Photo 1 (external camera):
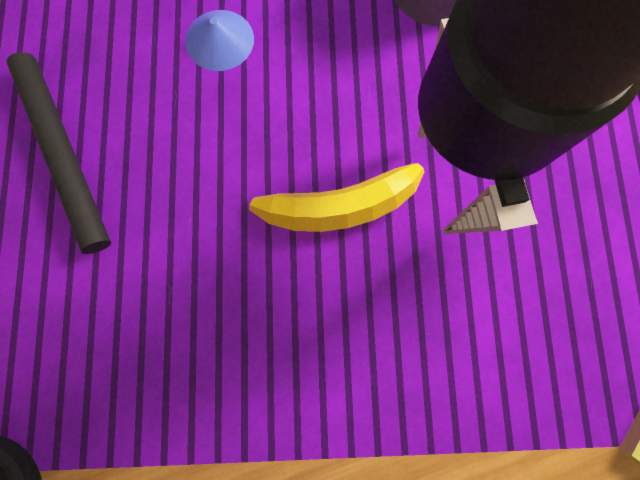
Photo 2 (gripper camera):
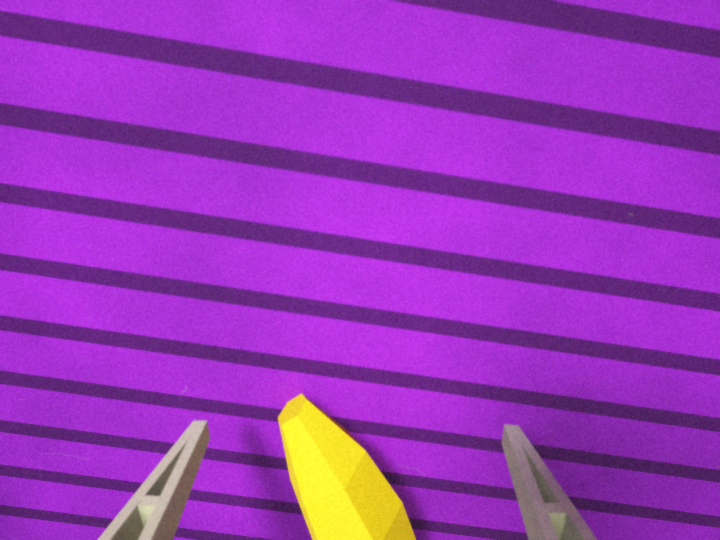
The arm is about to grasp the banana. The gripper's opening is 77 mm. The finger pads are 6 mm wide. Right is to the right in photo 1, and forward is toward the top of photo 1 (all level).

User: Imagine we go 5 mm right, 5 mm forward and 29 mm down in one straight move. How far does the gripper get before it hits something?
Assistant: About 19 mm
